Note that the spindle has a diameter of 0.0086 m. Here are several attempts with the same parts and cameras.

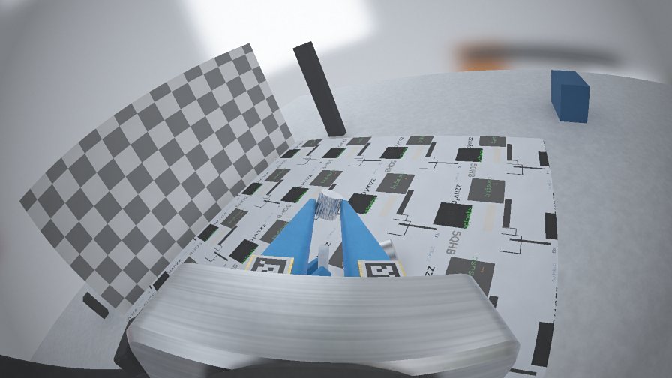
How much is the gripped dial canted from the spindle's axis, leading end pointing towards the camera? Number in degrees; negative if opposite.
-1
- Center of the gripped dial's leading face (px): (324, 215)
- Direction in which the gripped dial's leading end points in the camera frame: [-0.32, 0.91, 0.28]

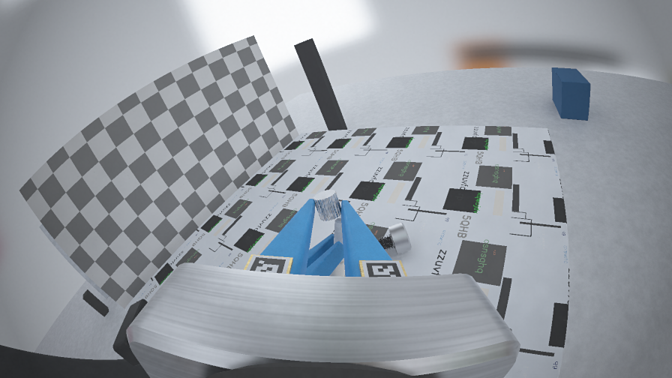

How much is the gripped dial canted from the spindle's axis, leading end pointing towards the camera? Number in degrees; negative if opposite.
-4
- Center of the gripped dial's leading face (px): (331, 215)
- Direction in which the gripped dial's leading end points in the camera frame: [0.29, 0.90, 0.33]

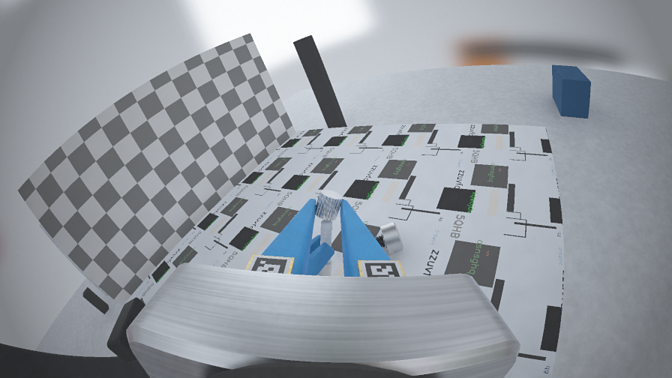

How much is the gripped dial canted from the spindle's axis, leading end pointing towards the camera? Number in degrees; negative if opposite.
-1
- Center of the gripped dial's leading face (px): (325, 215)
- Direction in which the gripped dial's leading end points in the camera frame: [-0.30, 0.91, 0.29]

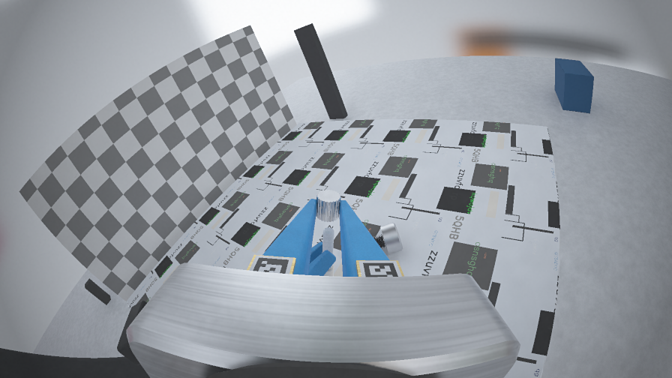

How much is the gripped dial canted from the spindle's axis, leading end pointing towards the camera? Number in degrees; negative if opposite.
-10
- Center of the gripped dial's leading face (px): (327, 215)
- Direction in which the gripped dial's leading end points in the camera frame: [-0.07, 0.87, 0.49]
